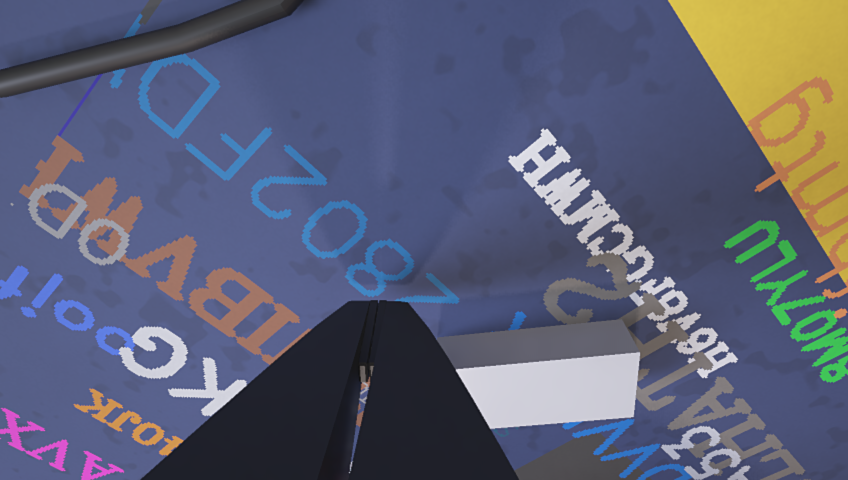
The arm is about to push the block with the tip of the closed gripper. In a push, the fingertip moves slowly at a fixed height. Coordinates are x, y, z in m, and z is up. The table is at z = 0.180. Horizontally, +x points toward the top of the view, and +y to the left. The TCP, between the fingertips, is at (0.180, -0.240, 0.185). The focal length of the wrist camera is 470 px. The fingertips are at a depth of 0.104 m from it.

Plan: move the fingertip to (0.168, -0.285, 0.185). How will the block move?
It slides, and turns clockwise by about 10° (seen from above).

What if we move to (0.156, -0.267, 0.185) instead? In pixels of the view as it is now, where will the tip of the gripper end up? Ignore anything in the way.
(495, 388)

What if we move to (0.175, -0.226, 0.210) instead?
(288, 412)
